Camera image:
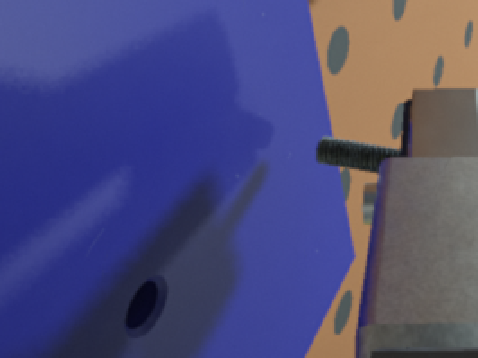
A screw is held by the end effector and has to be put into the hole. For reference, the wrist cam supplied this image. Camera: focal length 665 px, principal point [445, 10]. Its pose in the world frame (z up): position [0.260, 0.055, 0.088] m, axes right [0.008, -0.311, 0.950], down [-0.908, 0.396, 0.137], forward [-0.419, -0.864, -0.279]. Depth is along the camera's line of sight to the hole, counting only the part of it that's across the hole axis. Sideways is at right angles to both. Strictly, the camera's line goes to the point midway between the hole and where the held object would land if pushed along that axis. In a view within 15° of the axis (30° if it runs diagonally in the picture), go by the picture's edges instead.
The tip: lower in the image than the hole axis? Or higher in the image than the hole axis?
Higher

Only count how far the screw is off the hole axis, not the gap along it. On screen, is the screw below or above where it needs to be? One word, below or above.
above

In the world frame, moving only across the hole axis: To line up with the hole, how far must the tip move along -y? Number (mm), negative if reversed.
-35.5

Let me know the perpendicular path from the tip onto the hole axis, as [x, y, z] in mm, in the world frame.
[-3.1, 35.5, 0.0]

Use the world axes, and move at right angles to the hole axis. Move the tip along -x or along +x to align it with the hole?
-x

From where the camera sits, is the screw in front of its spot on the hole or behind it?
behind

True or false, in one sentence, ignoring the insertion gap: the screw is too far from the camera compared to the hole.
True, it is too far from the camera.
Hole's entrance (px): [147, 306]
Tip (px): [321, 149]
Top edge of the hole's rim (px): [156, 282]
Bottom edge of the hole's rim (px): [138, 331]
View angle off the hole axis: 57.0°
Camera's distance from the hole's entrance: 10.7 cm

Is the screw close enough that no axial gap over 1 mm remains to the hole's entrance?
No
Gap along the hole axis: 8.1 mm
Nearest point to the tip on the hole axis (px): [197, 322]
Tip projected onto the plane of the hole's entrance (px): [281, 140]
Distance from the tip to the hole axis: 35.6 mm
